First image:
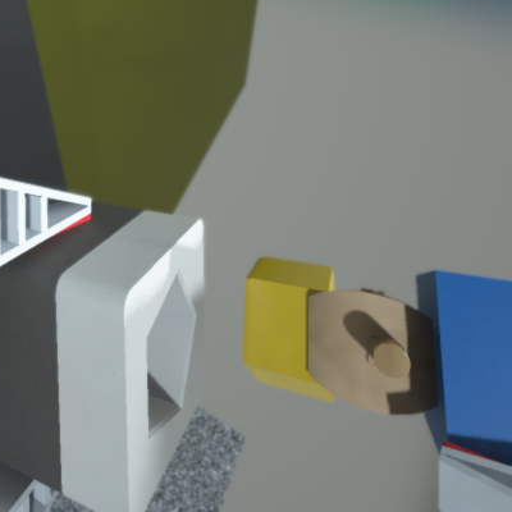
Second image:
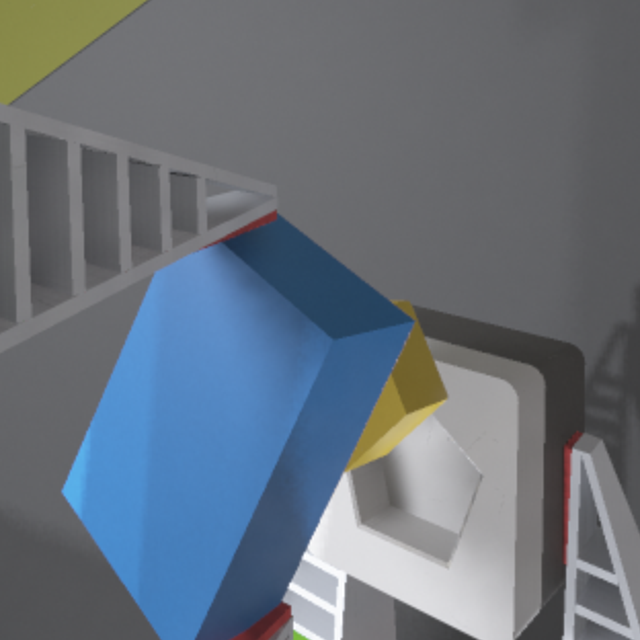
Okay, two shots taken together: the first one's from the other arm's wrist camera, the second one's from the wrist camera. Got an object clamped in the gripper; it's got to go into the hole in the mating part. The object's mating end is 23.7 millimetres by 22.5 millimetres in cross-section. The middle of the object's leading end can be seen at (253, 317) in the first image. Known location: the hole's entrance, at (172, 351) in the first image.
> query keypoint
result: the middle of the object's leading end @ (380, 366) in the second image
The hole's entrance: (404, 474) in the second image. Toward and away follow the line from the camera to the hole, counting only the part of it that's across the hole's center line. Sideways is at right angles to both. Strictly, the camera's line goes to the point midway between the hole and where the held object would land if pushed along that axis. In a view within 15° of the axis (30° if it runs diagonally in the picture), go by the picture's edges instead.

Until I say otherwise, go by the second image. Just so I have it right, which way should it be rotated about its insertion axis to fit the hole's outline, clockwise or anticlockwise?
Anticlockwise

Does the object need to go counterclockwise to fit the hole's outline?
Yes
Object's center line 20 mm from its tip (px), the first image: (371, 341)
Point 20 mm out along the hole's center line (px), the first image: (294, 389)
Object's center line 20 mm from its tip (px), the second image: (308, 387)
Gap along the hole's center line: 10 mm
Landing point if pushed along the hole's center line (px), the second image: (409, 354)
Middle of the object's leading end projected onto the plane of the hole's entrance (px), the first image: (203, 304)

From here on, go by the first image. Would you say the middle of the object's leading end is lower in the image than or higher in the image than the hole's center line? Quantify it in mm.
10 mm higher

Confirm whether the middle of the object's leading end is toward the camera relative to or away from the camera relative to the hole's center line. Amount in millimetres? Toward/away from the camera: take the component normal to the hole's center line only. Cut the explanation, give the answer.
17 mm away

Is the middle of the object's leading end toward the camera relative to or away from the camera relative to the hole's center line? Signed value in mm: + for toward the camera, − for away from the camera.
-17
